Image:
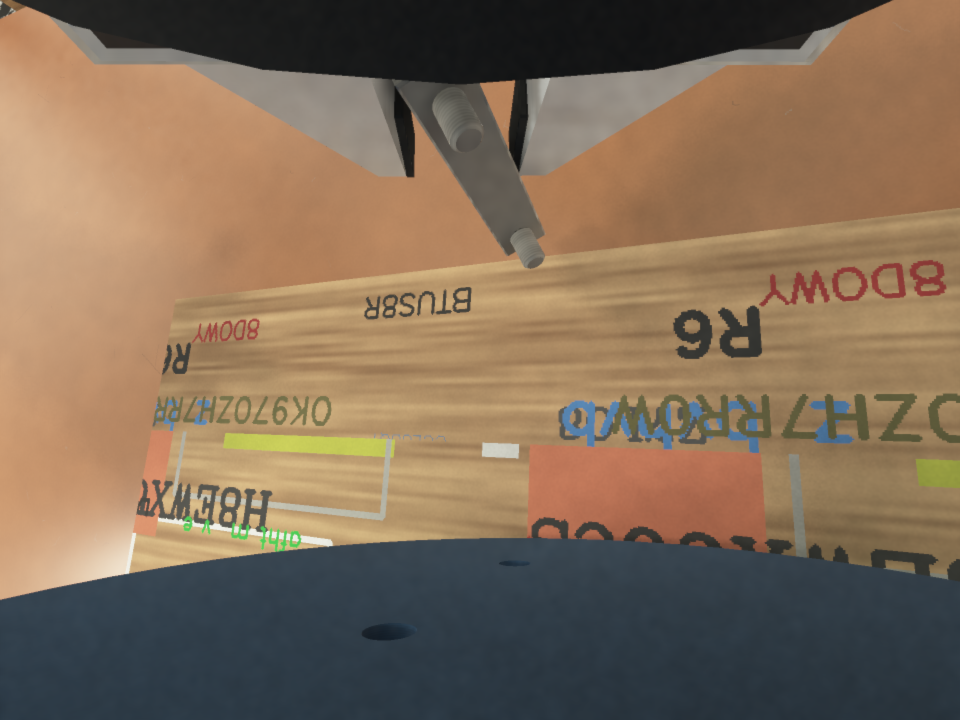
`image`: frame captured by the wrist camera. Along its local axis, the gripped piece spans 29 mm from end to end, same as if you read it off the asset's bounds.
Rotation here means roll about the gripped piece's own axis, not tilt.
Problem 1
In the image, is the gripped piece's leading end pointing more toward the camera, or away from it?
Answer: toward
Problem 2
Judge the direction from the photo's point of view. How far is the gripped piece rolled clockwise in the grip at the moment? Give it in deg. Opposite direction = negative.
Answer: -22
